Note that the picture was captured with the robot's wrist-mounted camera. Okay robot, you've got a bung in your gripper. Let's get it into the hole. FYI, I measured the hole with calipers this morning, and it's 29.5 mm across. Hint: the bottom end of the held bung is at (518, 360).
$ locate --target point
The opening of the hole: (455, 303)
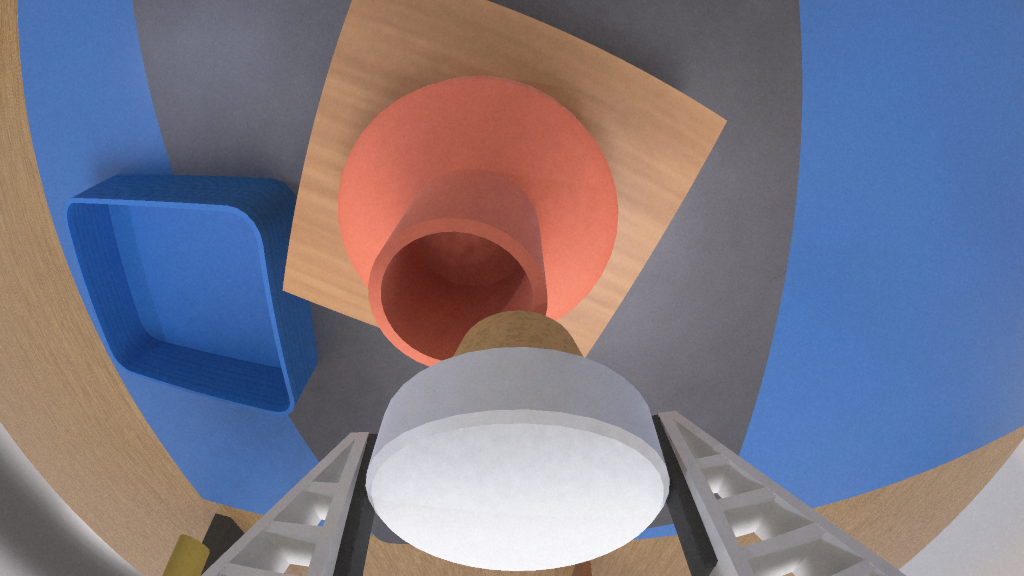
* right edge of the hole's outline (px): (533, 311)
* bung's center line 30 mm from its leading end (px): (517, 499)
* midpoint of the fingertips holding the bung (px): (514, 438)
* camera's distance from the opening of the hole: 8.2 cm
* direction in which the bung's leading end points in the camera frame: [0.01, -0.51, 0.86]
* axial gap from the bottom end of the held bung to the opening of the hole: 6.5 mm
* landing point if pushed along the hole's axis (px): (518, 339)
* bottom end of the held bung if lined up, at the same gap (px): (451, 323)
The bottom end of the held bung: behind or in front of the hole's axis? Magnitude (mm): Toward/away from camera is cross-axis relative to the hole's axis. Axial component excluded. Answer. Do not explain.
behind, 6.8 mm
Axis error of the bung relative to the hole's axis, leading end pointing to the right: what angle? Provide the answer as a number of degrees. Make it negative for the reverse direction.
0.0
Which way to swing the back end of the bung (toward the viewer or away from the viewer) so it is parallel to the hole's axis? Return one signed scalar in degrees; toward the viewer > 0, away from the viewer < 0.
0.0
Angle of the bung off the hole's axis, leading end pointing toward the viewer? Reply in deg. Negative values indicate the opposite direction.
0.0
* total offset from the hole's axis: 14.4 mm
